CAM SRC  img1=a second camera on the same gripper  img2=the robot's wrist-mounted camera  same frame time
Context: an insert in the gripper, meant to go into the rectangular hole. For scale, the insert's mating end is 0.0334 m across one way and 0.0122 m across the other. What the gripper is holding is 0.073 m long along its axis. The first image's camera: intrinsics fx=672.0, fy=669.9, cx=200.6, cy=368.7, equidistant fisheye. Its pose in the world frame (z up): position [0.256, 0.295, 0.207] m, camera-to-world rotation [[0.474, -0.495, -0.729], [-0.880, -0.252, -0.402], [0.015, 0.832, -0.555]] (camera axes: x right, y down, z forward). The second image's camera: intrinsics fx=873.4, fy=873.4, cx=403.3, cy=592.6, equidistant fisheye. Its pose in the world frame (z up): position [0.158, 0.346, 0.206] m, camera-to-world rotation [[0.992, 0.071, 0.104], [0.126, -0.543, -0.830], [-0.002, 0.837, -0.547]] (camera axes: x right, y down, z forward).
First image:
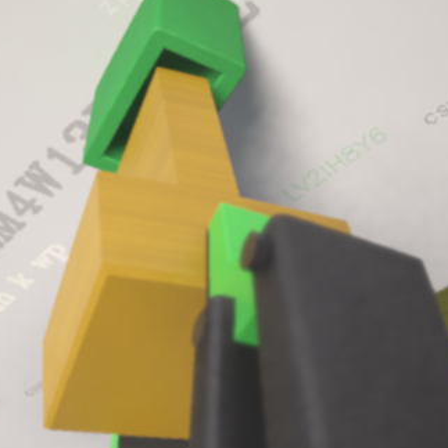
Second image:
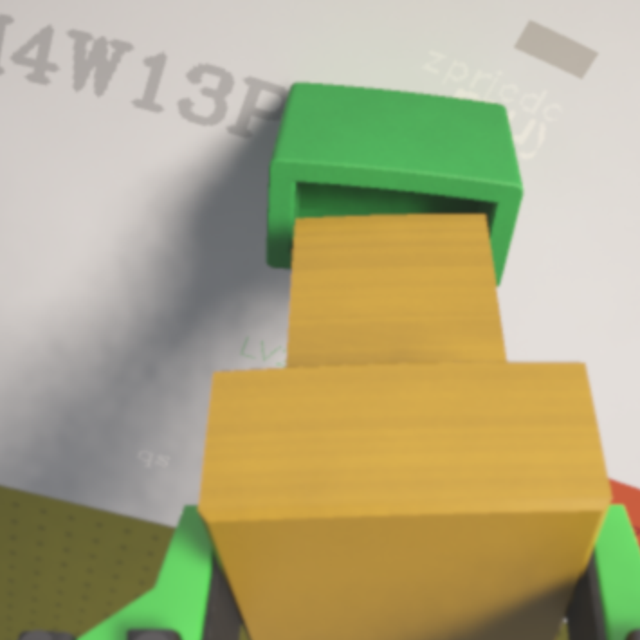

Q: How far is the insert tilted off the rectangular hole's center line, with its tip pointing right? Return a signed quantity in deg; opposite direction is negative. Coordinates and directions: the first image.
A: -7
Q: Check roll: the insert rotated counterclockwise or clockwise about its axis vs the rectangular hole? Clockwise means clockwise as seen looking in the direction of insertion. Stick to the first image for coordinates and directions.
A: counterclockwise
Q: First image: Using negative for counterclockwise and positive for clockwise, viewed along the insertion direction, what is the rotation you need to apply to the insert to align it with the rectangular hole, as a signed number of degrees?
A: +7°
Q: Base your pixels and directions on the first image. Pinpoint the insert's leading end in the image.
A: (159, 128)
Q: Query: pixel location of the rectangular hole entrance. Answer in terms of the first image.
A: (159, 117)
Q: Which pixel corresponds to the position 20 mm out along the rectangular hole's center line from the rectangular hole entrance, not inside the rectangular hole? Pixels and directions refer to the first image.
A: (157, 166)
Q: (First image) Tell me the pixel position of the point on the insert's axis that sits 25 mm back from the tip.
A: (169, 194)
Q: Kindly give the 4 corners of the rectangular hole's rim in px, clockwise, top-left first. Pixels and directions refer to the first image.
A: (164, 50), (221, 75), (155, 175), (104, 157)
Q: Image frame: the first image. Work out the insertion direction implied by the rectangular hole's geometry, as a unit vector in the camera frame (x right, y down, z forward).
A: [-0.02, -0.83, 0.55]
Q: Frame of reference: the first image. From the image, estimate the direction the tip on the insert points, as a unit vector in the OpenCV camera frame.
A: [-0.14, -0.83, 0.54]
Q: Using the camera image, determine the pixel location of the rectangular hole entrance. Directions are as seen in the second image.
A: (390, 226)
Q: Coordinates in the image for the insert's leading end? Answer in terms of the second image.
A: (390, 241)
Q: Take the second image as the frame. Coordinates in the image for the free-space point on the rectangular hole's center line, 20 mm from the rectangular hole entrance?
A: (389, 289)
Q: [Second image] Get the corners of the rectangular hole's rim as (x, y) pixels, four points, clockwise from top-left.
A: (295, 184), (494, 204), (479, 268), (291, 250)
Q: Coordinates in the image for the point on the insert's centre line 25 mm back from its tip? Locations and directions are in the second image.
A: (394, 339)
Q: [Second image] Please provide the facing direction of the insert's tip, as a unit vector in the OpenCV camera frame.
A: [-0.04, -0.89, 0.45]
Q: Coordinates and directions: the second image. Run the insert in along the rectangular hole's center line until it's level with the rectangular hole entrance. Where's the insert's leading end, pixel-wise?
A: (391, 226)
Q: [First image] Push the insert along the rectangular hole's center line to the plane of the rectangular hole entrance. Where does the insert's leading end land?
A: (159, 116)
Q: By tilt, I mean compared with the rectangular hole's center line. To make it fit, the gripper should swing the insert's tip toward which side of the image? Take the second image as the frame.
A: Right
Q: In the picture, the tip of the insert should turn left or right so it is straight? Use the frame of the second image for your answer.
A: right
